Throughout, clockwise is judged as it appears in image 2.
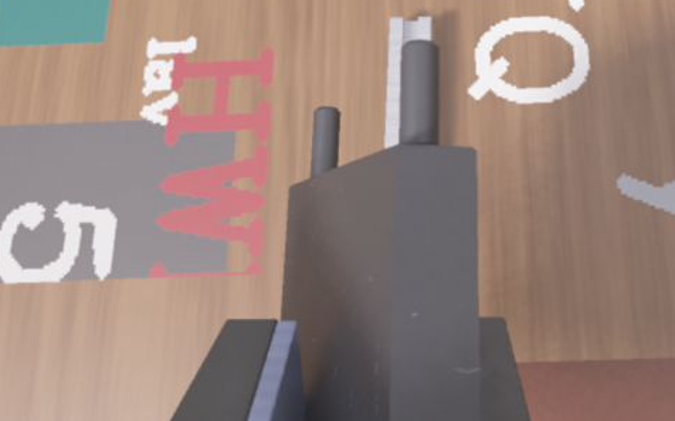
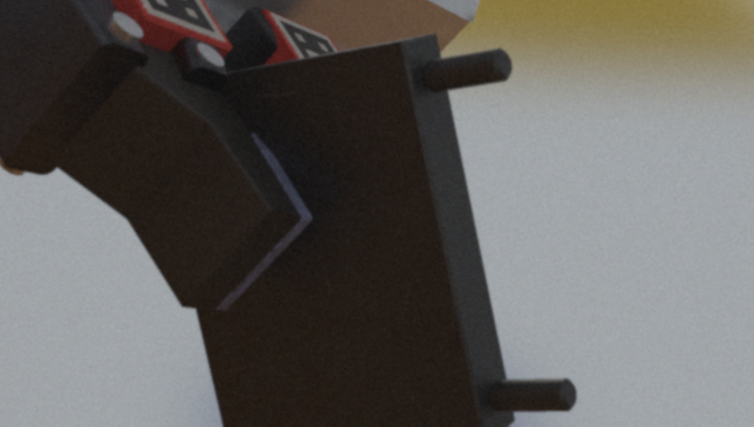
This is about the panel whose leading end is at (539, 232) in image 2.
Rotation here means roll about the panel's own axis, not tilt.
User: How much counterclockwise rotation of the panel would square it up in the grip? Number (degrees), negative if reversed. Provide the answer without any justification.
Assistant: -22.9
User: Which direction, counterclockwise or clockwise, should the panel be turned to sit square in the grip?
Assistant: clockwise
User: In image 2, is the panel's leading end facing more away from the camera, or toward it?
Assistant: toward
